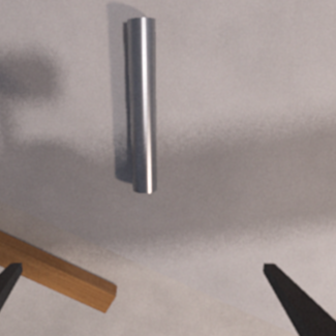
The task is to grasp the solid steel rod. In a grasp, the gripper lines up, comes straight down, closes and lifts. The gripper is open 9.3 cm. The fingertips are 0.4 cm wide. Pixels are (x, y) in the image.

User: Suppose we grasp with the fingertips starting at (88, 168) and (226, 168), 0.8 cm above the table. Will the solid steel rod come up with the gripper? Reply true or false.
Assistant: true
